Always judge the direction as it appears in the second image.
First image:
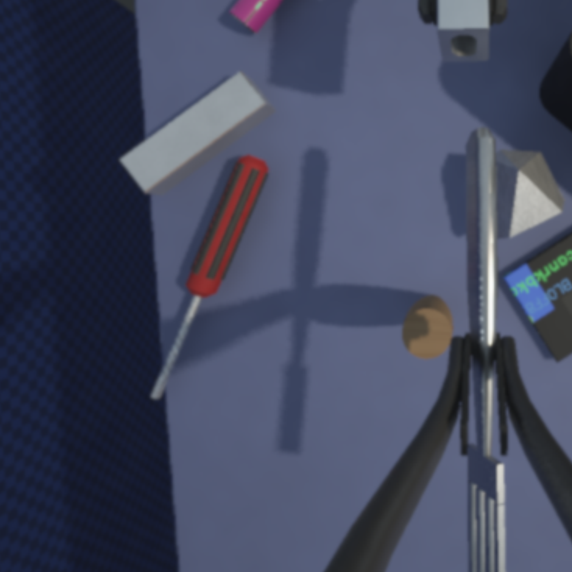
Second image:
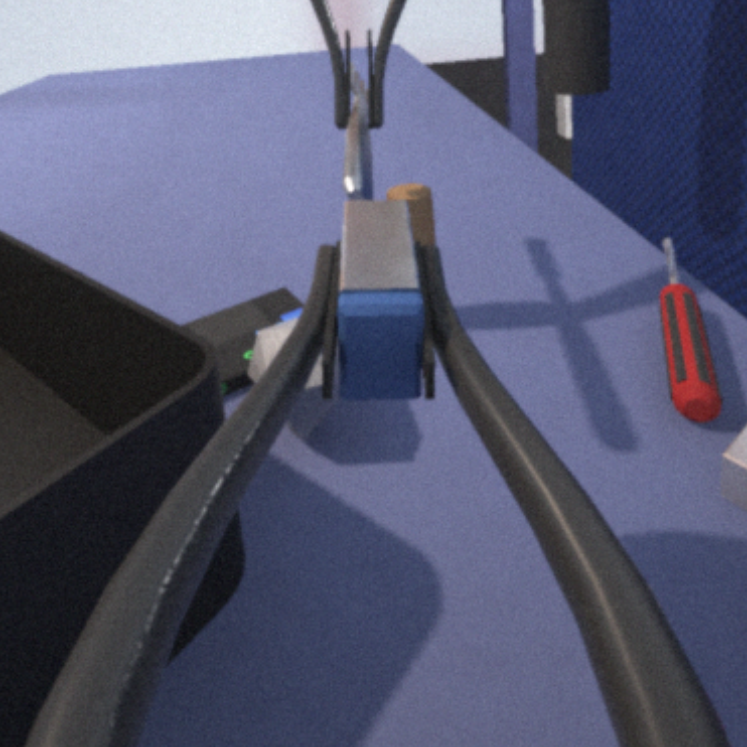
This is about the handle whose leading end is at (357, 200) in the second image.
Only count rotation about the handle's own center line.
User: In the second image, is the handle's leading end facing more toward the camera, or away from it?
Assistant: toward

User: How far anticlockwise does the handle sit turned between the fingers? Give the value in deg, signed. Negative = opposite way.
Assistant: +28
